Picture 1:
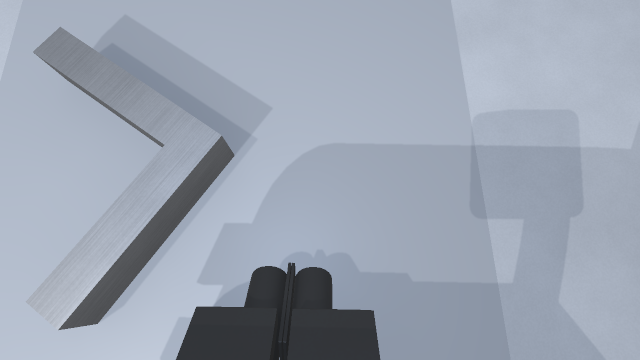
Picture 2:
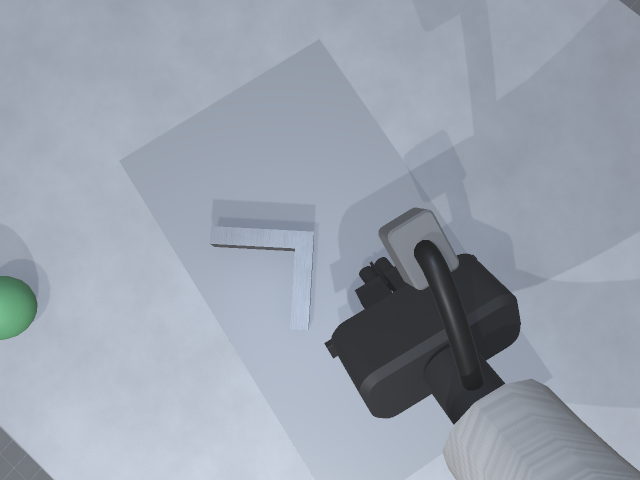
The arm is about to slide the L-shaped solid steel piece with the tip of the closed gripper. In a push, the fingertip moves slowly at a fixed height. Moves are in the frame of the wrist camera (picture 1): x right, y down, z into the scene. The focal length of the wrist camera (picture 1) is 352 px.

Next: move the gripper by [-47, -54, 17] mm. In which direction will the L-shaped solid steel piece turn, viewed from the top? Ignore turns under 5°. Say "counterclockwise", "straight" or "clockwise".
counterclockwise

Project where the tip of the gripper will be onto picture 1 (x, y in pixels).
[174, 126]

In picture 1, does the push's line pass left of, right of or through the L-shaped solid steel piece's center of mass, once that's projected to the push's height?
Right of it

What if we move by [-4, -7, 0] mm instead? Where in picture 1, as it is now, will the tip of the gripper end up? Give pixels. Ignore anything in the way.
[280, 254]

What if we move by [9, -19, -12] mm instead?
[317, 225]
